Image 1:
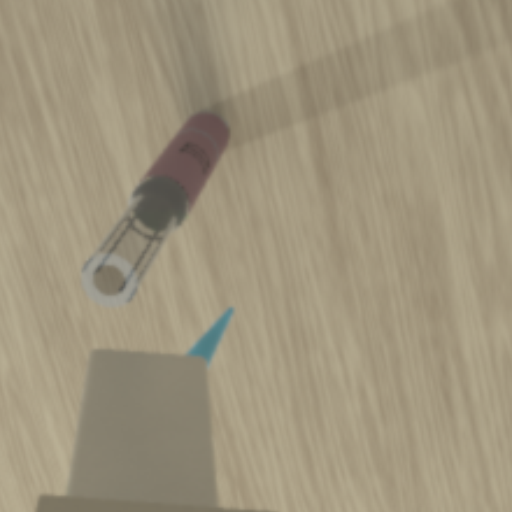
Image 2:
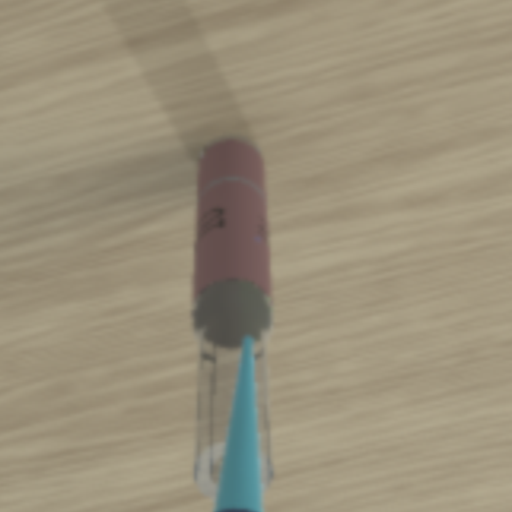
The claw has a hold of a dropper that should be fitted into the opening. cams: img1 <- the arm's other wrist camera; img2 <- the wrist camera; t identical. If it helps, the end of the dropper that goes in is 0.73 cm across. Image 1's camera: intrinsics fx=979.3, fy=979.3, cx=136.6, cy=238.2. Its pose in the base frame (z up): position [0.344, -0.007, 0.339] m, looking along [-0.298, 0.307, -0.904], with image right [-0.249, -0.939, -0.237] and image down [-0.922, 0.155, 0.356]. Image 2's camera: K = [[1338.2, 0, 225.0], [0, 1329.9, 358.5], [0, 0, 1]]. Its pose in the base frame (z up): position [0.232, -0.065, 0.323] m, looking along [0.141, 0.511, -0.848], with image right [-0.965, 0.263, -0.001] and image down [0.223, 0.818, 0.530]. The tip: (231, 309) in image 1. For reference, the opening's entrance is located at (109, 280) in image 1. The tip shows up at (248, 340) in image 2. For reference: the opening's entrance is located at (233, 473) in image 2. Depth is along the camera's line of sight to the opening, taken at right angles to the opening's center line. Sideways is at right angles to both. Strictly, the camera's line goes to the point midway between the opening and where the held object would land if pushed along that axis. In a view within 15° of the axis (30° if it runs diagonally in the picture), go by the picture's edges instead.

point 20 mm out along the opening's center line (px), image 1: (84, 316)
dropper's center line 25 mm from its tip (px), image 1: (201, 354)
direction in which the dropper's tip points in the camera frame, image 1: [0.33, -0.30, 0.89]
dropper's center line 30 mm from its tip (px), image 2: (241, 464)
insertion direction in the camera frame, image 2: [0.00, -0.53, 0.85]
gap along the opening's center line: 3.8 mm
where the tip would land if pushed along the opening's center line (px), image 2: (247, 328)
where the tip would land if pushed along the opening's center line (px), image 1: (233, 302)

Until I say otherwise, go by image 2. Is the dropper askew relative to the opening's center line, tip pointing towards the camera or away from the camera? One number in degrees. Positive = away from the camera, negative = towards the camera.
-6

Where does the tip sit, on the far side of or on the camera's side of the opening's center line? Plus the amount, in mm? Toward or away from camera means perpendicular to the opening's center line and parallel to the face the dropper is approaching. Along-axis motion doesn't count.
camera's side, 29.7 mm

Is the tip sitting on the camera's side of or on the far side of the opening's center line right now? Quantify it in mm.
camera's side, 29.7 mm

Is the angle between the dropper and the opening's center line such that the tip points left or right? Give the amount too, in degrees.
right, 3°

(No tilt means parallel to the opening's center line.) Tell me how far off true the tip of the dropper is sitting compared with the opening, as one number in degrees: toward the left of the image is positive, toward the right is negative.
-3°
